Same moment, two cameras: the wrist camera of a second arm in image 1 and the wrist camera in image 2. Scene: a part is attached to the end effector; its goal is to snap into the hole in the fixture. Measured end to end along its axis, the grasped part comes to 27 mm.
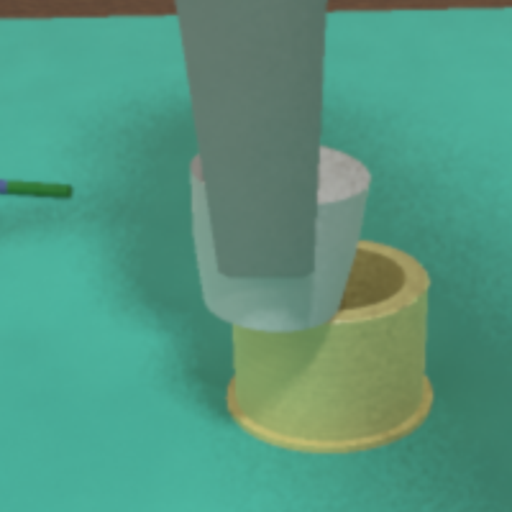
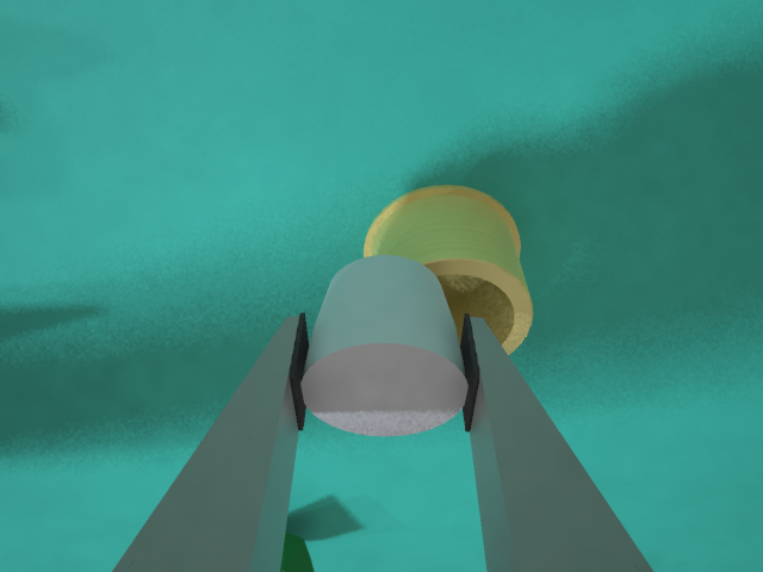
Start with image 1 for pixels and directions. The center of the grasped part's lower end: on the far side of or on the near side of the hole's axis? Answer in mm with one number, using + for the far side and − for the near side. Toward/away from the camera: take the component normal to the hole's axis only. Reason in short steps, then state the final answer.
Image 1: leading end at (271, 299), hole at (329, 276)
Image 2: leading end at (385, 297), hole at (450, 323)
Let g be the gap along the axis, d the offset away from image 1's camera, and s the offset to the right in image 1
s ≈ -11.7 mm
In image 1 it looks -4.4 mm out along the axis: 0.91 g + 0.42 d + 0.01 s = -4.4
In image 2 it looks -14.1 mm across the axis (right is positive): 0.99 d - 0.14 s = -14.1
Solving: g = 2.6 mm, d = -15.9 mm
So: -15.9

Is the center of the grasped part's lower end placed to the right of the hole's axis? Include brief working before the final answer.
Leading end at (271, 299), hole at (329, 276)
Gap along the axis ≈ 2.7 mm
Pushed straight in, it lands at (271, 311)
Its miss has a component of 57.7 px left
Scale that way ≈ 4.93 px/mm
Offset = 57.7 / 4.93 = 11.7 mm
So: no
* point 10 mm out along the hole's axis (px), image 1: (329, 231)
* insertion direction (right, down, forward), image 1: [0.02, 0.85, 0.53]
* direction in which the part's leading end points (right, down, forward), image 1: [-0.07, 0.84, 0.54]
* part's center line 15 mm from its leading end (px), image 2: (384, 348)
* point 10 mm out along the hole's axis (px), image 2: (453, 353)
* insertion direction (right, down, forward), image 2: [0.01, -0.65, 0.76]
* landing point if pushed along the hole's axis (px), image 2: (385, 289)
